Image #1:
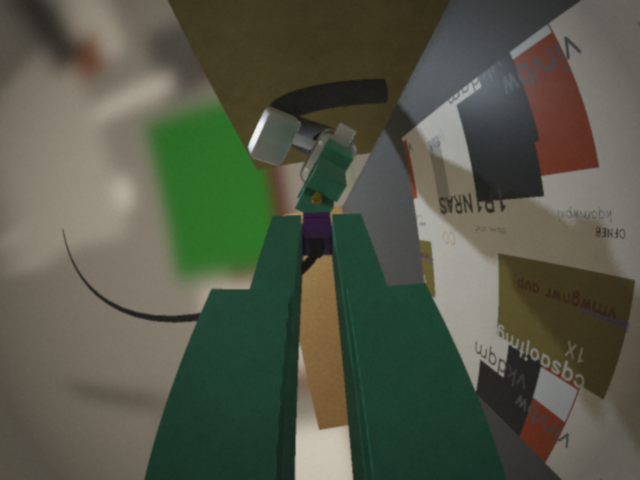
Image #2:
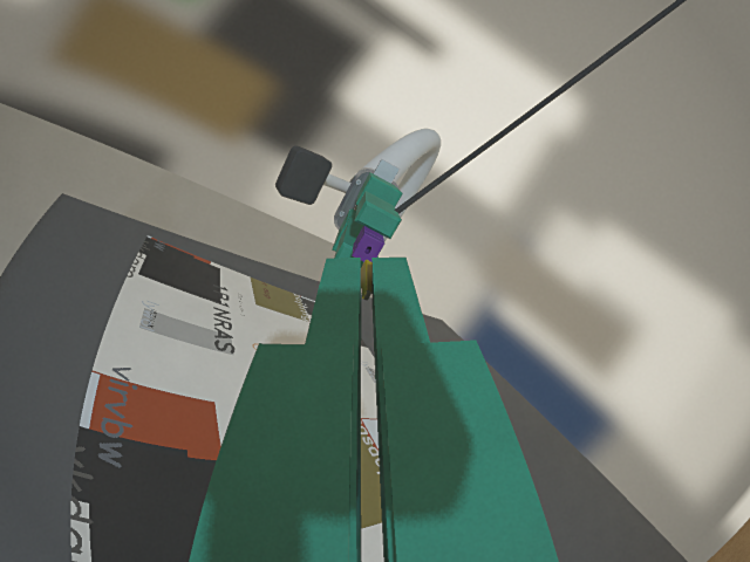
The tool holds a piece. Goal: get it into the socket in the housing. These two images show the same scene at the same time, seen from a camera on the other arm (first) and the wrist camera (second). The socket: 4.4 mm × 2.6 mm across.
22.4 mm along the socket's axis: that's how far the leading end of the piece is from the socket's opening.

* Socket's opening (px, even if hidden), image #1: (316, 222)
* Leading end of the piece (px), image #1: (315, 203)
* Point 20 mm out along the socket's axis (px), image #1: (316, 207)
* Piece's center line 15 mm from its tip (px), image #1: (318, 196)
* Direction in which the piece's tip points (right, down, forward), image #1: [-0.11, 0.43, -0.90]
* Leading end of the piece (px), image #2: (365, 262)
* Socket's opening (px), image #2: (368, 250)
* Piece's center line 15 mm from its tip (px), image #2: (366, 280)
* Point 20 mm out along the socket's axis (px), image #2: (368, 263)
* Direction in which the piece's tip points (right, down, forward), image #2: [-0.04, -0.53, 0.85]
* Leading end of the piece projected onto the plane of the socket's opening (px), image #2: (365, 247)
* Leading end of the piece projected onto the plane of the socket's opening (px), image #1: (315, 219)

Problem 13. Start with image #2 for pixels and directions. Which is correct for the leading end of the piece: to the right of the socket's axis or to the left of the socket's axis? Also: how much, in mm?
1.2 mm left

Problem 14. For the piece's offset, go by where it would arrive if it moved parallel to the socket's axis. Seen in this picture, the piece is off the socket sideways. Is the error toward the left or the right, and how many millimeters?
Toward the left, 1.2 mm

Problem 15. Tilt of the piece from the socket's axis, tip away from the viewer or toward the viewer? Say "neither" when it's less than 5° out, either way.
Toward

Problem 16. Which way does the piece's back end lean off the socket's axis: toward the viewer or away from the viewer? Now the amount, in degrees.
9° away

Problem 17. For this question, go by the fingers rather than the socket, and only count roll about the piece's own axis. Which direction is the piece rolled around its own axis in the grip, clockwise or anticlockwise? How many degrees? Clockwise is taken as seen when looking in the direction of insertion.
Can't tell exactly from this view: probably between 53° clockwise and 19° clockwise. A closer look or another angle would help.

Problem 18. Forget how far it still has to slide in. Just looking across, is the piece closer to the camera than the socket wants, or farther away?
closer

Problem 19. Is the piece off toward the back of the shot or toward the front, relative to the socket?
Toward the front

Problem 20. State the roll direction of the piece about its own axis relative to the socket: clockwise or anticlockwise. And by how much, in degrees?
Can't tell exactly from this view: probably between 4° clockwise and 30° anticlockwise. A closer look or another angle would help.

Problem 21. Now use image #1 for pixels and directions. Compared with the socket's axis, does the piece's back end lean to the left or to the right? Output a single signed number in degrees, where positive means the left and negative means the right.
-7

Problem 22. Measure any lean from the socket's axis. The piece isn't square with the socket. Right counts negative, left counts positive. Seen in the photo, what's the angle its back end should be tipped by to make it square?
7°
